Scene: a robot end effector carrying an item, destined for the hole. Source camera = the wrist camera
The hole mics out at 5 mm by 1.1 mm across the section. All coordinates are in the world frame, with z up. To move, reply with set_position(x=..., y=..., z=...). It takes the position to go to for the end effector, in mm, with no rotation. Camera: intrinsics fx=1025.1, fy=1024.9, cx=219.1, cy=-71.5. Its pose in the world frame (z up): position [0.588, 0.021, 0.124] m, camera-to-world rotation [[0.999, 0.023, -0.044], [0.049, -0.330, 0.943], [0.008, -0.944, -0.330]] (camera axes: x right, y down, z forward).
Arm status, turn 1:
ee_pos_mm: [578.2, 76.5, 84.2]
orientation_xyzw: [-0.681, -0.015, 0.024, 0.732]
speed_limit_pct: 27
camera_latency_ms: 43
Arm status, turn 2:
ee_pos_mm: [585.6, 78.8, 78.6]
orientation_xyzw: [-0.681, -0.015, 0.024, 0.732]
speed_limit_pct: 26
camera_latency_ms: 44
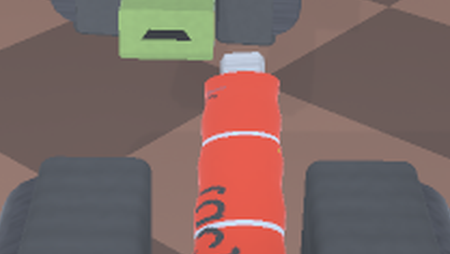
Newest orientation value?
[-0.681, -0.015, 0.024, 0.732]
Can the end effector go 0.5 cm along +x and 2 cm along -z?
set_position(x=590.6, y=78.8, z=58.6)
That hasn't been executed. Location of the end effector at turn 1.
[578.2, 76.5, 84.2]
